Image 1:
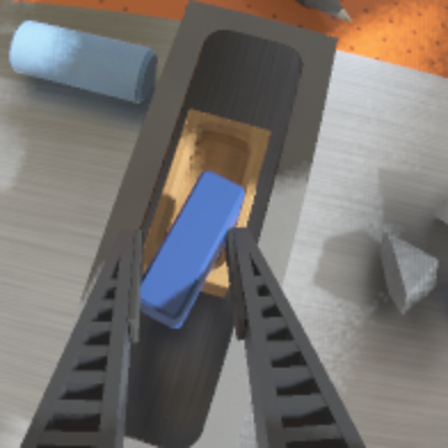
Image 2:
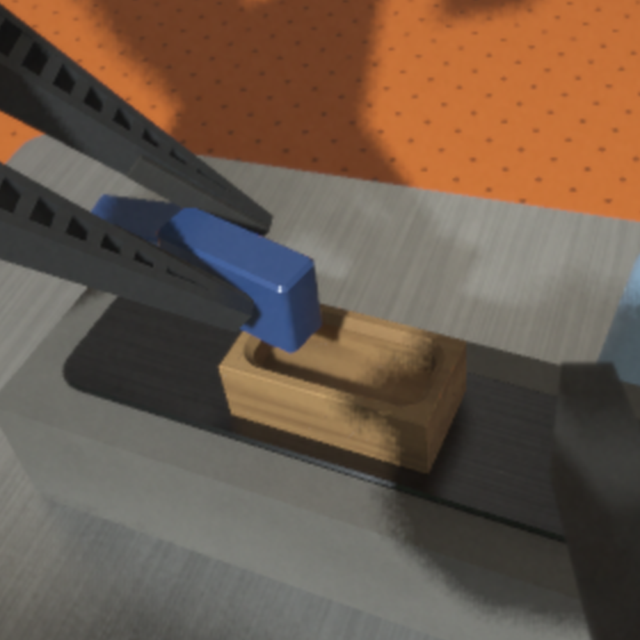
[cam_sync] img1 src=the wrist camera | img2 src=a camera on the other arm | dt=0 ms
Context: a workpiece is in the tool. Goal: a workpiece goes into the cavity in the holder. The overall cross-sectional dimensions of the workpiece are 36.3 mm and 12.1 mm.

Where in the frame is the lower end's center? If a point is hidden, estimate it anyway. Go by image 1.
(190, 261)

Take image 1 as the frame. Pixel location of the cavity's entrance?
(208, 192)

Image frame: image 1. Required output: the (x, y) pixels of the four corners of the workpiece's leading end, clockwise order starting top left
(203, 200), (235, 216), (176, 327), (143, 308)

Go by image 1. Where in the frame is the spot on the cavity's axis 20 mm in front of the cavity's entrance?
(211, 166)

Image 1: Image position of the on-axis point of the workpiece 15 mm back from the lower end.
(190, 247)

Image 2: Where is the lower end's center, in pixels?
(246, 310)

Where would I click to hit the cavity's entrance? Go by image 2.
(342, 352)

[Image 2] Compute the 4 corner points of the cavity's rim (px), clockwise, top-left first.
(278, 305), (441, 348), (414, 404), (244, 356)

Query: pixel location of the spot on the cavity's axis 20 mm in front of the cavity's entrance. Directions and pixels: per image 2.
(334, 290)

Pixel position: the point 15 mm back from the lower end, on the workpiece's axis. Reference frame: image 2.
(236, 262)

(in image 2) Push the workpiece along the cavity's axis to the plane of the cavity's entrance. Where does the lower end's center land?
(251, 332)

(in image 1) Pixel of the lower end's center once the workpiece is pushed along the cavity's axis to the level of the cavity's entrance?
(190, 267)

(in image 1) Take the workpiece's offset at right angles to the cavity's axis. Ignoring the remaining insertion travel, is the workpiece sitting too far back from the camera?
No.

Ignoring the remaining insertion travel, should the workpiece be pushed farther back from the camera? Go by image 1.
Yes.

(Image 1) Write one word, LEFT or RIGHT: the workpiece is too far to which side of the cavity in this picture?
LEFT

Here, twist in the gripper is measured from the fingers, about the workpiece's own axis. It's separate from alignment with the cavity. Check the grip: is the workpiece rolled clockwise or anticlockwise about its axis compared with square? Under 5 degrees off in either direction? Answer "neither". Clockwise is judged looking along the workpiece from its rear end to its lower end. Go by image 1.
clockwise

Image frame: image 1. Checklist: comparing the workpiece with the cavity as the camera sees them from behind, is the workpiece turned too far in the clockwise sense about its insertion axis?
Yes

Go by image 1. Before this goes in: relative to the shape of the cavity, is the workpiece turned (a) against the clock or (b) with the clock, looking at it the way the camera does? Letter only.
b

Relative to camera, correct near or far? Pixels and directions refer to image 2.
Near

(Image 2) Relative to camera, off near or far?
Far
